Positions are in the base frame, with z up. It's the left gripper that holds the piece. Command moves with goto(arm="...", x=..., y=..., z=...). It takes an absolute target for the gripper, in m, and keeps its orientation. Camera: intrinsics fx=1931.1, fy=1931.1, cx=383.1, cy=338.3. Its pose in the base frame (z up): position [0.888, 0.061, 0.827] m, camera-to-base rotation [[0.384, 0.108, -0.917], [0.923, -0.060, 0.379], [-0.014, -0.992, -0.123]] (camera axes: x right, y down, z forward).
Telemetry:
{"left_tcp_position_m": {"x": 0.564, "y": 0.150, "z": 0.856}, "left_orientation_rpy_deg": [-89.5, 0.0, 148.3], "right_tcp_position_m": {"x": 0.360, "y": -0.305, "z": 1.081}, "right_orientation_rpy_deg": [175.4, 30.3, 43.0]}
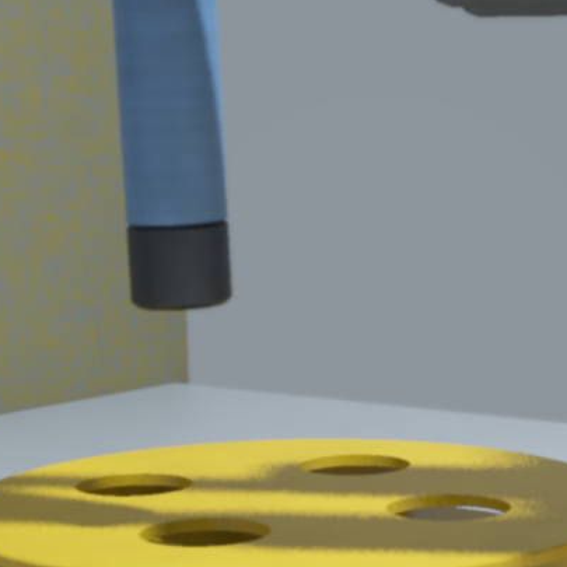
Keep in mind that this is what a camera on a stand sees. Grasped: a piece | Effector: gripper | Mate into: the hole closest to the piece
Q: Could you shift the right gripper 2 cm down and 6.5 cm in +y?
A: goto(arm="right", x=0.360, y=-0.240, z=1.061)
